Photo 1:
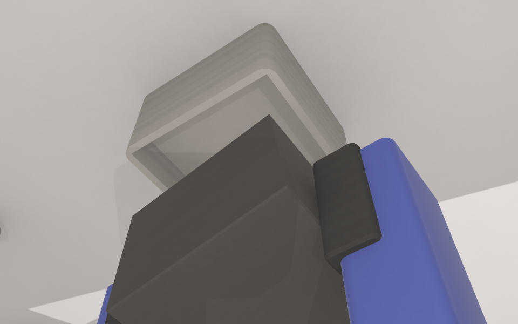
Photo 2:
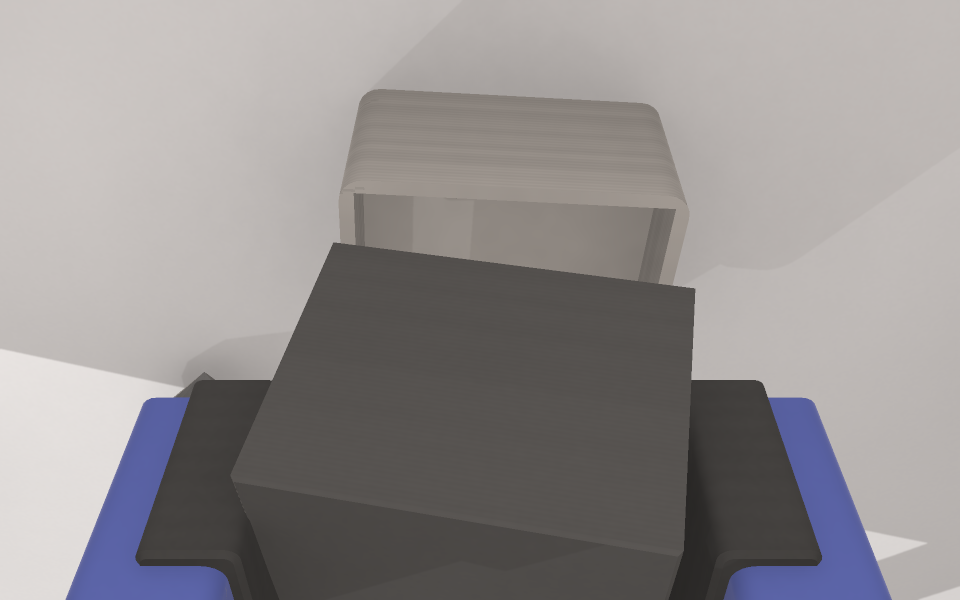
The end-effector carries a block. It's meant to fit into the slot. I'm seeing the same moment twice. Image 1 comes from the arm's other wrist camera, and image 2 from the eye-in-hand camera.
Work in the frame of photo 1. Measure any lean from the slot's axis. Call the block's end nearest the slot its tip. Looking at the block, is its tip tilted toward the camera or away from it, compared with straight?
away
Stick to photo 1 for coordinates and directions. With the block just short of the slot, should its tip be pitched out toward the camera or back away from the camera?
Out toward the camera
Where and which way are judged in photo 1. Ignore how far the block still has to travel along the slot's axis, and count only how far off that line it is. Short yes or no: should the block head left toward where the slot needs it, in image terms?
Yes
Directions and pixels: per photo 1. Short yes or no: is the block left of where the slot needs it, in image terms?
No
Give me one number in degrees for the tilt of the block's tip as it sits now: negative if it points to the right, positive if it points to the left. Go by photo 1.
+4°
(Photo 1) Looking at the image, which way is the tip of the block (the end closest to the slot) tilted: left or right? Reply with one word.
left
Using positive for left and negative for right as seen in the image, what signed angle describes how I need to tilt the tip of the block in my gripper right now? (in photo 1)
-4°
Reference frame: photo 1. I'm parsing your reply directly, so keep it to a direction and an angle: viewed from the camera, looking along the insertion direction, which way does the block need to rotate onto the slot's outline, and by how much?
clockwise 3°
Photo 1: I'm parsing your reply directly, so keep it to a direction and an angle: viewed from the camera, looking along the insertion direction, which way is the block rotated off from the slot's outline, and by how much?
counterclockwise 3°
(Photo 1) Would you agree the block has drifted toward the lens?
No
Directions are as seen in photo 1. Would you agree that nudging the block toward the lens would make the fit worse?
No
